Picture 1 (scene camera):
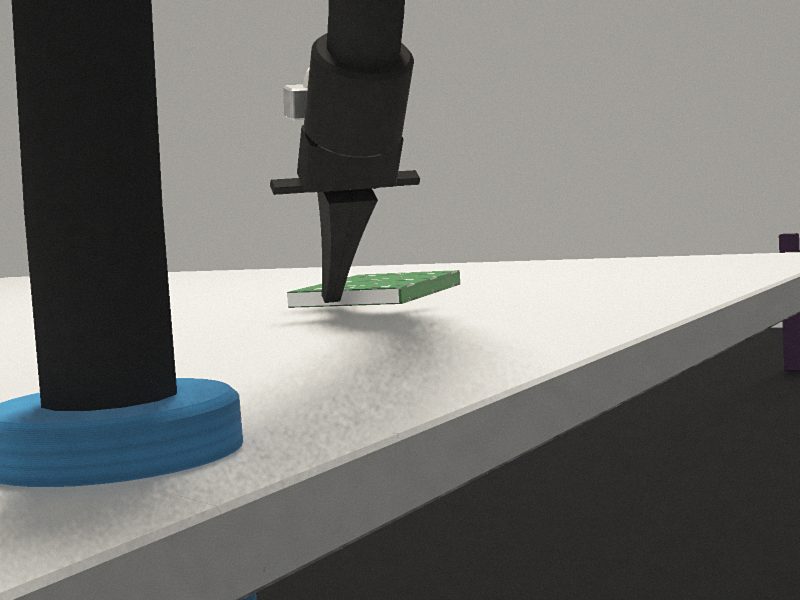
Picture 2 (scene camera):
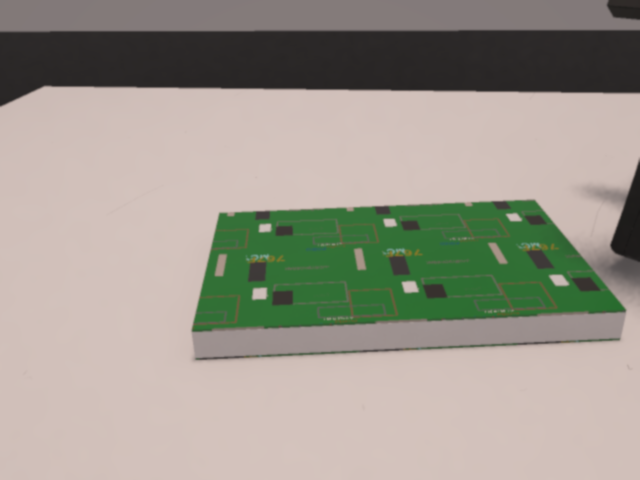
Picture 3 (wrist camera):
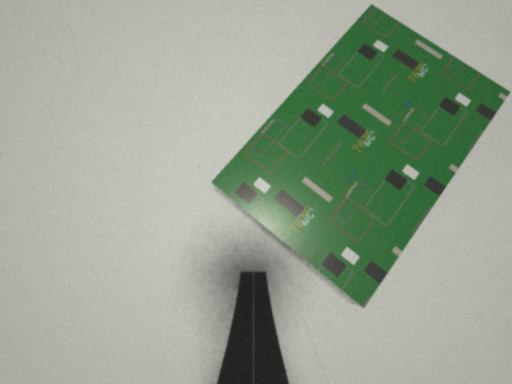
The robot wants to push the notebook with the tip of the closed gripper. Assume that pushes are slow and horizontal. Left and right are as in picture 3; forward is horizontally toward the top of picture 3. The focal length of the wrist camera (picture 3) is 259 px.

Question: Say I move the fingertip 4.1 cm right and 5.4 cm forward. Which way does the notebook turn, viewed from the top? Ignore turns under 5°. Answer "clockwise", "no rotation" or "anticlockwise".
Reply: no rotation

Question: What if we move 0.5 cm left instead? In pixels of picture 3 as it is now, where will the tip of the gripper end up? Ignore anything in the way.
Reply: [242, 276]

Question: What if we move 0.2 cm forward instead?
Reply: [253, 271]
